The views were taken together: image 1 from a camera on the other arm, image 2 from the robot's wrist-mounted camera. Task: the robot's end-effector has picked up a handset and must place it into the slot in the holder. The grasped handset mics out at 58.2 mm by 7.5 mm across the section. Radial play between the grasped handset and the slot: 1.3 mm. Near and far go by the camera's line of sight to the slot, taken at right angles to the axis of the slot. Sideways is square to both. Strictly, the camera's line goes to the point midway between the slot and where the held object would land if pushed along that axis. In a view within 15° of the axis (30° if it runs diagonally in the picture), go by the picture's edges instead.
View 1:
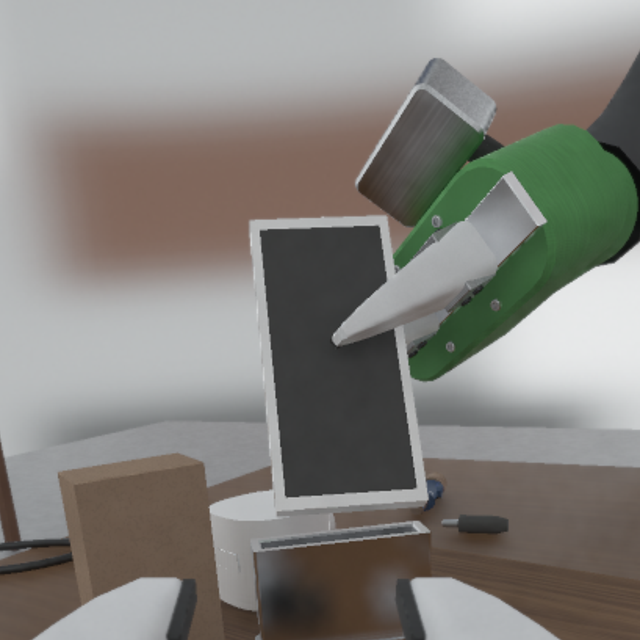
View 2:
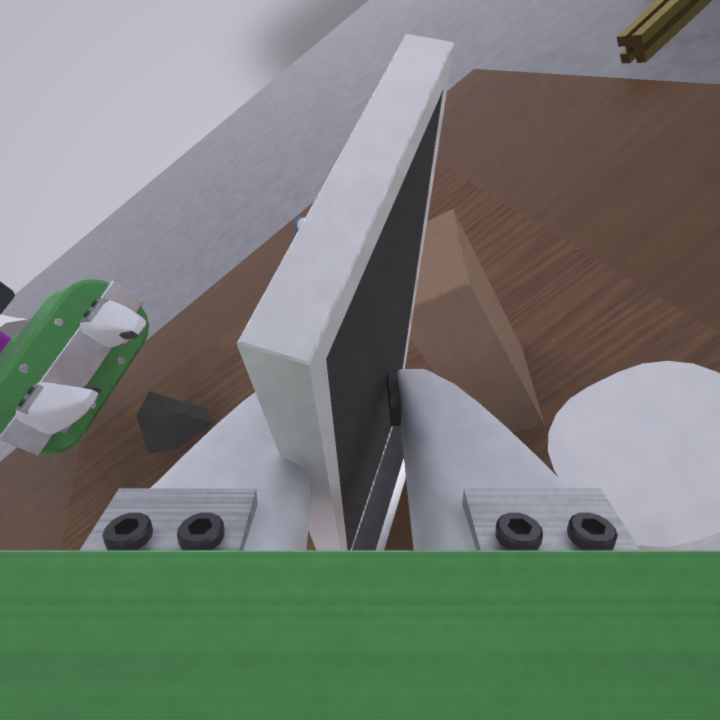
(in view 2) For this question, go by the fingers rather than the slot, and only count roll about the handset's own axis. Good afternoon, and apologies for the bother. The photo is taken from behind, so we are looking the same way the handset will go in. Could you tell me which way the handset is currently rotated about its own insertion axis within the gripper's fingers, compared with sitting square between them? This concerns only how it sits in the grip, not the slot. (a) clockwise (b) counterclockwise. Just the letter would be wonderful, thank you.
a
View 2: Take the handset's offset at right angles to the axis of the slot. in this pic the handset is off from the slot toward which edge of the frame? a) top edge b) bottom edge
b
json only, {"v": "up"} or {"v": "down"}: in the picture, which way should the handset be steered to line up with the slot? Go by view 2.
{"v": "up"}
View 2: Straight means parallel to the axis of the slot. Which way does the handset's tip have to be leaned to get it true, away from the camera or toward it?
Toward
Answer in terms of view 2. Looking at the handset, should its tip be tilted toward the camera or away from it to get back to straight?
toward
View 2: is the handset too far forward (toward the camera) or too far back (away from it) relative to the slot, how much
too far forward, 2.5 mm
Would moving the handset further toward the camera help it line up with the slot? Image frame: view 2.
No
